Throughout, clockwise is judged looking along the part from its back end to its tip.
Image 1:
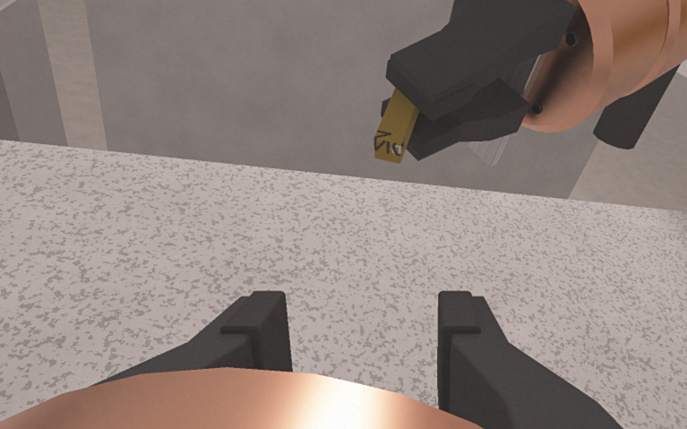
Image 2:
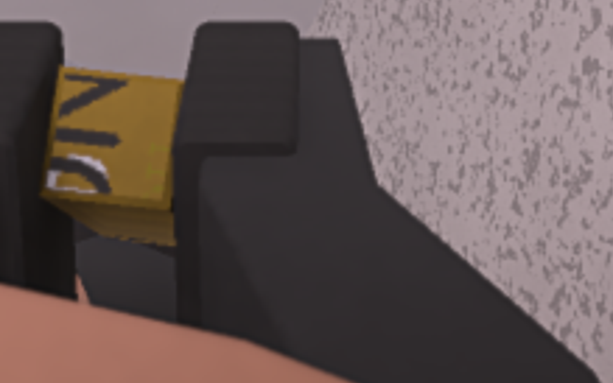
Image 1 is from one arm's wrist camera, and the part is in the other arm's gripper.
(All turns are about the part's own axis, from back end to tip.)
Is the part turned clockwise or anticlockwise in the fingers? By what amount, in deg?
6 deg clockwise
